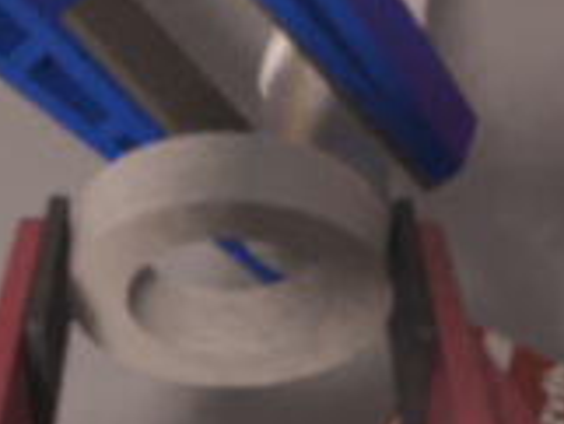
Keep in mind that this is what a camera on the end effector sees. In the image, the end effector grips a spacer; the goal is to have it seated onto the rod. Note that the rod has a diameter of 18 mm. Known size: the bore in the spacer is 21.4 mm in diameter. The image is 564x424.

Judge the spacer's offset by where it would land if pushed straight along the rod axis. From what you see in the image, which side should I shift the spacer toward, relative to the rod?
The right

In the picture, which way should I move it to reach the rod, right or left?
right

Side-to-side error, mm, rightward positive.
-8.5 mm

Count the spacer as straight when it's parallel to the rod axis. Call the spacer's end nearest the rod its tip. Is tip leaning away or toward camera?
toward

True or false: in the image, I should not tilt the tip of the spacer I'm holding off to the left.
True

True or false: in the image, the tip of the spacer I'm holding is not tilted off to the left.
False

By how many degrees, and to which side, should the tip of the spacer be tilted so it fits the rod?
11° to the right
